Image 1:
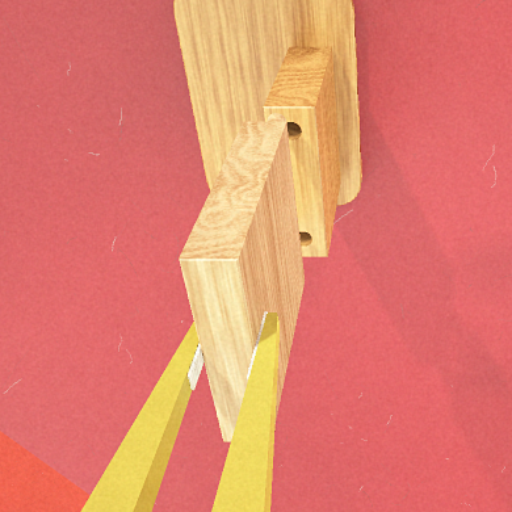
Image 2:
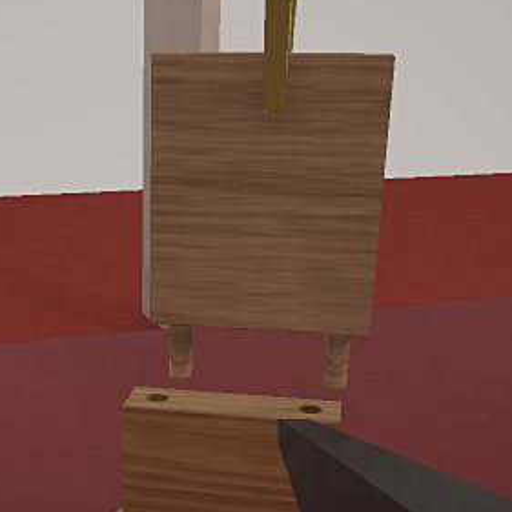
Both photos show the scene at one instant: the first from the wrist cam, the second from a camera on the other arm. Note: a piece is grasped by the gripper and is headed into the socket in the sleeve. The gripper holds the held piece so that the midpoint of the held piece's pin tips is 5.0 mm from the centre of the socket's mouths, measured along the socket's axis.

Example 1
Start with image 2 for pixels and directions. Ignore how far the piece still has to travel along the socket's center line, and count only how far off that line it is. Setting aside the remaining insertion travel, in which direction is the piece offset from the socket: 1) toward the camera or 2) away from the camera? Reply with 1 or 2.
2
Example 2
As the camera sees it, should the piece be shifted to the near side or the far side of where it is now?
the near side
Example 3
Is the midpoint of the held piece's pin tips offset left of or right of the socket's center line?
Right
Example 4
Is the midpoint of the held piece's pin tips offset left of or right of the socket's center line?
Right
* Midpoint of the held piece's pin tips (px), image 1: x=284, y=180
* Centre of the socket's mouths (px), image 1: x=297, y=187
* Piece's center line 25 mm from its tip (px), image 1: x=270, y=227
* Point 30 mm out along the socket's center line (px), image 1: x=282, y=244
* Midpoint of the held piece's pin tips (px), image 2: x=256, y=381
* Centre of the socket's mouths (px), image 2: x=232, y=403
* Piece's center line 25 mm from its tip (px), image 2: x=261, y=280
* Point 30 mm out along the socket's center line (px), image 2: x=237, y=281
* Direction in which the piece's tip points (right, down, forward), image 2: [-0.01, 0.93, 0.36]
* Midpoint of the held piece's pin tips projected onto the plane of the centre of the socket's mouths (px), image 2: x=255, y=401
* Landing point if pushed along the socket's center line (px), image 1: x=287, y=172
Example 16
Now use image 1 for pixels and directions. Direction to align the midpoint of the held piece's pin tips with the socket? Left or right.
Right
